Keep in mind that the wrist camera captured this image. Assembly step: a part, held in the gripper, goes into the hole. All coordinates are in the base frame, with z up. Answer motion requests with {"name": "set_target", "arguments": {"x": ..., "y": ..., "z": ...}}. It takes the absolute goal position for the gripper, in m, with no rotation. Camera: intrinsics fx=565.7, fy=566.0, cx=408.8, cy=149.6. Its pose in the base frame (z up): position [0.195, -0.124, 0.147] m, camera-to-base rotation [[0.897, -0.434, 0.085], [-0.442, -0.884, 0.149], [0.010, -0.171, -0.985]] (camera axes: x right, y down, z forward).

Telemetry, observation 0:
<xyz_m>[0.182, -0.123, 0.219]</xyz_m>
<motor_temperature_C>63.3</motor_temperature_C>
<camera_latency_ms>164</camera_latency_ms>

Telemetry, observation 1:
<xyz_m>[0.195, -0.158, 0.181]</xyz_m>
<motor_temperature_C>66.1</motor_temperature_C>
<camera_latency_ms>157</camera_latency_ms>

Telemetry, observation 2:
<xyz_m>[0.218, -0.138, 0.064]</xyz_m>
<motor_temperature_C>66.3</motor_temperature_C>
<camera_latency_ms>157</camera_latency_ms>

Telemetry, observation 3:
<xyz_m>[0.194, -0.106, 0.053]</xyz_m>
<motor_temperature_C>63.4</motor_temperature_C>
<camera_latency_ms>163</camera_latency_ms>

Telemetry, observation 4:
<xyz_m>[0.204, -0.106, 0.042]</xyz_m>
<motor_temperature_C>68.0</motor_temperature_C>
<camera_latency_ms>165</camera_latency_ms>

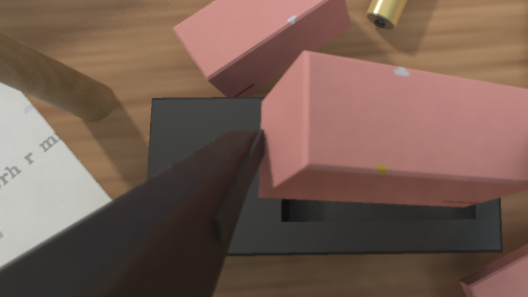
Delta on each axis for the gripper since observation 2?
[-0.014, 0.032, -0.022]

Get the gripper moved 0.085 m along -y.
{"name": "set_target", "arguments": {"x": 0.204, "y": -0.191, "z": 0.042}}

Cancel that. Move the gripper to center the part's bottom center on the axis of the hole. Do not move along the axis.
{"name": "set_target", "arguments": {"x": 0.204, "y": -0.108, "z": 0.042}}
